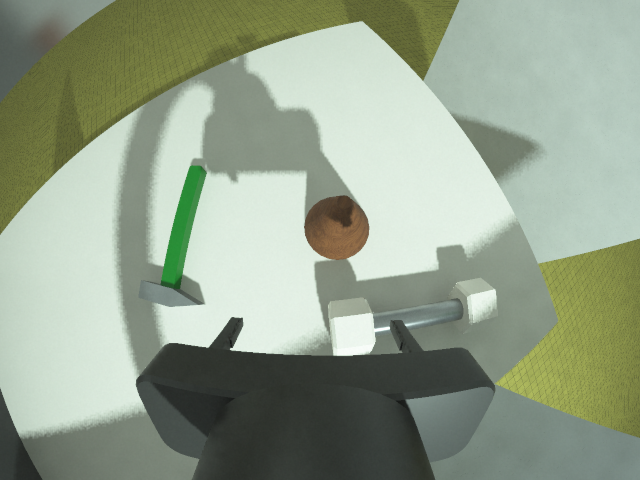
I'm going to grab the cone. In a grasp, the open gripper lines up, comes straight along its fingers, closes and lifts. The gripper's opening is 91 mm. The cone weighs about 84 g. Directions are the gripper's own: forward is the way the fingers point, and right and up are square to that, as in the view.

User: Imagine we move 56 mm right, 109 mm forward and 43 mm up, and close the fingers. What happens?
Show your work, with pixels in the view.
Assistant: Open fingertips: [329, 224] and [420, 226]
Their height above the table: 45 mm
Way in: a finger hits the cone at [329, 223].
Answer: A finger hits the cone on the way in.
